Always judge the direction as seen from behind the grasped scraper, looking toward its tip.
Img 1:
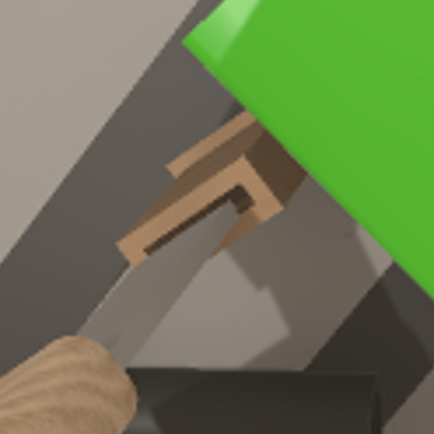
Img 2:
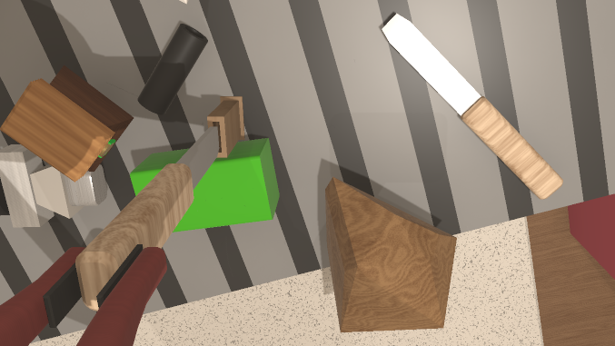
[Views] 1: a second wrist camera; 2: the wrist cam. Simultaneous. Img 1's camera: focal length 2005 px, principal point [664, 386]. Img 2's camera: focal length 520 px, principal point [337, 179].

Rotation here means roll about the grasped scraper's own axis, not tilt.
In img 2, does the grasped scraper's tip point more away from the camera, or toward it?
Away

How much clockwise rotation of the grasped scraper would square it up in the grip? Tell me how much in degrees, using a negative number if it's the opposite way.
0
